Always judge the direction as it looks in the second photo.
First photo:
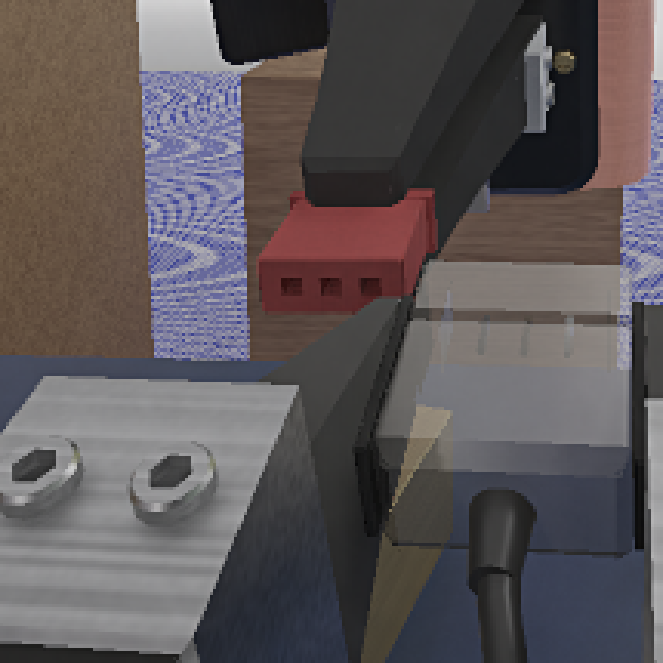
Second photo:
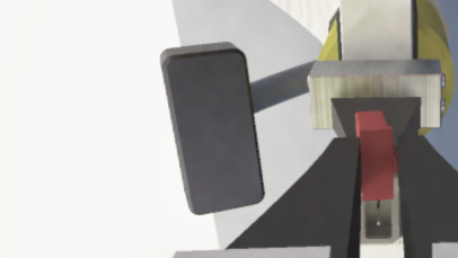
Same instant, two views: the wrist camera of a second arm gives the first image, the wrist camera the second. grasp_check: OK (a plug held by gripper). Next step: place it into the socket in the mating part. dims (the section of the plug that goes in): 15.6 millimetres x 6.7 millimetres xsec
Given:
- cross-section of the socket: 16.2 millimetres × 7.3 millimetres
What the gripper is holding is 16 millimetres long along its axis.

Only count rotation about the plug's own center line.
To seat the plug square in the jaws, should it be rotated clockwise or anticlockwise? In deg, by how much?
0 degrees
